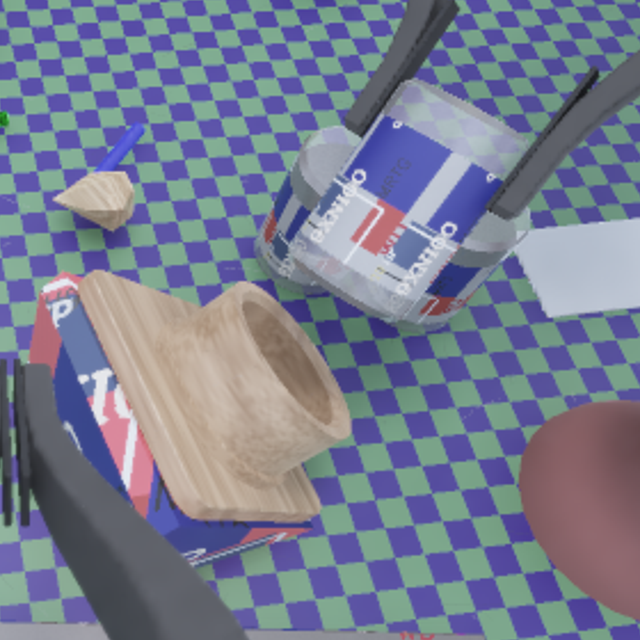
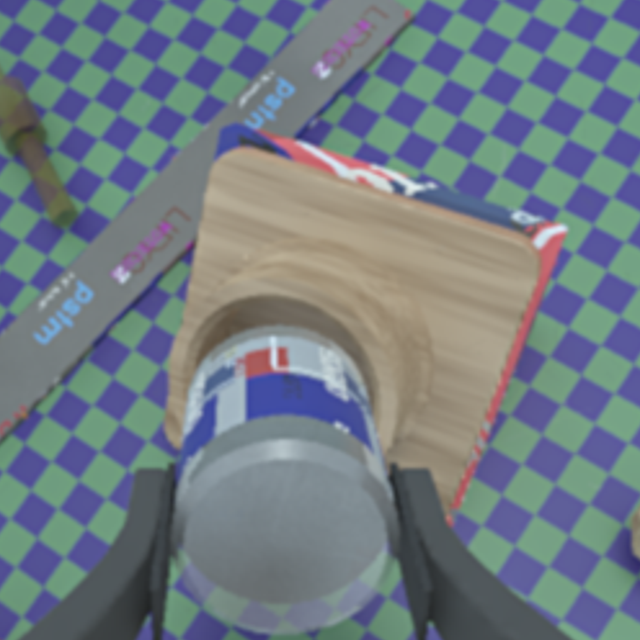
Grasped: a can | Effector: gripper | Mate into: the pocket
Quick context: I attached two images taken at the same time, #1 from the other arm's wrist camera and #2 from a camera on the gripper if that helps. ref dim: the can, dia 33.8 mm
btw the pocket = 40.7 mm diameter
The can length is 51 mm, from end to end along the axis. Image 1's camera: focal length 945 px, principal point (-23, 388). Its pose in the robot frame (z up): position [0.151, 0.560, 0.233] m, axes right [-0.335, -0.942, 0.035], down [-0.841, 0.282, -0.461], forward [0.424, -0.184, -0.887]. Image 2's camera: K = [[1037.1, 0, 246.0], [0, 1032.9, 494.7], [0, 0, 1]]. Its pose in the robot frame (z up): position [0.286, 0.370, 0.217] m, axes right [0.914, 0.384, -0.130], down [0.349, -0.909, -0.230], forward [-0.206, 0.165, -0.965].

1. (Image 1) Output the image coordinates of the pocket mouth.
(293, 357)

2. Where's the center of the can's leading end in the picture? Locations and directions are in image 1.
(340, 289)

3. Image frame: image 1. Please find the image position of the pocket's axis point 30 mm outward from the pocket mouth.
(392, 294)

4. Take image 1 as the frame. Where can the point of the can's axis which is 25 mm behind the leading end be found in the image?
(401, 204)

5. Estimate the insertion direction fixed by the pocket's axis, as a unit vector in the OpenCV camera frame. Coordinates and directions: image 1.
[-0.67, 0.52, 0.53]

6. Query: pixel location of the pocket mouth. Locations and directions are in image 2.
(278, 396)

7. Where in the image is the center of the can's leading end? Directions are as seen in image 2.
(276, 406)

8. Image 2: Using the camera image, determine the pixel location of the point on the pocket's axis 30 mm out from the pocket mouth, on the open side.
(223, 455)

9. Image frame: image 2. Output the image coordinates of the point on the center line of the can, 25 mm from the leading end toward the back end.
(280, 468)

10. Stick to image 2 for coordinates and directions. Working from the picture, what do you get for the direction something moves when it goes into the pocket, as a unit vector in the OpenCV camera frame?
[0.37, -0.45, 0.82]

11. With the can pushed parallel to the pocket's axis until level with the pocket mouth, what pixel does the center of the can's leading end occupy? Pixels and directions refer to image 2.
(312, 366)

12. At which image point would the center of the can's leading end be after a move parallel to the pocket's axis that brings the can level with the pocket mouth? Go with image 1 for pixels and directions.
(269, 335)

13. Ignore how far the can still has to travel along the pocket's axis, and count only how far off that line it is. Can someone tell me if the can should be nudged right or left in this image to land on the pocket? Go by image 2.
It should be nudged left.

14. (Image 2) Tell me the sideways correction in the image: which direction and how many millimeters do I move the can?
Left, 7.4 mm

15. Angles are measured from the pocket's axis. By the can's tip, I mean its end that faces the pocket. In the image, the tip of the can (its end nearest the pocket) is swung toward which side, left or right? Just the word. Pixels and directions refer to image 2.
left

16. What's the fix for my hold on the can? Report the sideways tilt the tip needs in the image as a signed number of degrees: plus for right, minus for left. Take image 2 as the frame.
21.4°

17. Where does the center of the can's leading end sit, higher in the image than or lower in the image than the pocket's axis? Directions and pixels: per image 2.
Higher

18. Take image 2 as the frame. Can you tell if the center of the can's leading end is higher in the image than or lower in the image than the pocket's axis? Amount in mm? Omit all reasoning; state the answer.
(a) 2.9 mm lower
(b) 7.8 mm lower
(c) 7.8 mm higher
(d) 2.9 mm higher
c

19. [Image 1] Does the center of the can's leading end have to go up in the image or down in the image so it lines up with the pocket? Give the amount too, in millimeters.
8.5 mm down

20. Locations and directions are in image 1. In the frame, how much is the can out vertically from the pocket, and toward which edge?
8.5 mm, toward the top edge
